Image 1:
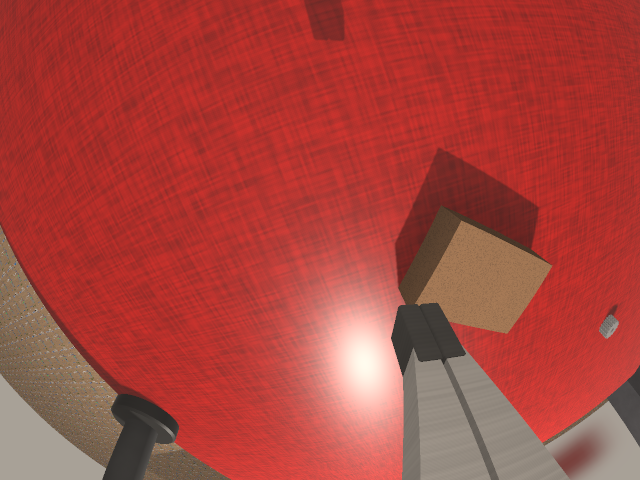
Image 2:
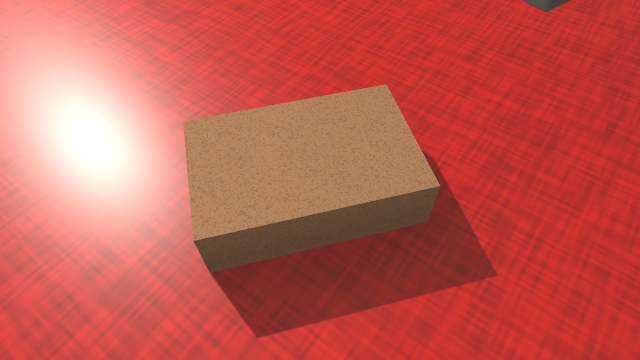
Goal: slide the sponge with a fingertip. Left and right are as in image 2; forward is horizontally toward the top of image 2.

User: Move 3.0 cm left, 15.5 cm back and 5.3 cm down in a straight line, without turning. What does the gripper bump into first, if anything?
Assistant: Nothing
